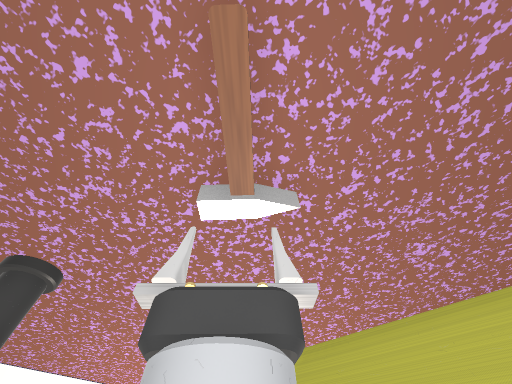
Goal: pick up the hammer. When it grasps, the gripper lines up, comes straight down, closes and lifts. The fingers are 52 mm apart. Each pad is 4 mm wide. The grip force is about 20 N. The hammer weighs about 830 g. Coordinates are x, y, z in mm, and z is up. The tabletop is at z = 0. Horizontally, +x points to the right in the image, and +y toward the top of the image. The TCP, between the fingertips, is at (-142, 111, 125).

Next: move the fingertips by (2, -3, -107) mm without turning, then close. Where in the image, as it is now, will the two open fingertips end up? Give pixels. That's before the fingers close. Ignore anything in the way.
(218, 157) and (266, 158)

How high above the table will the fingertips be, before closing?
18 mm

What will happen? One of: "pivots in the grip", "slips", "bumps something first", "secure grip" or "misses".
pivots in the grip
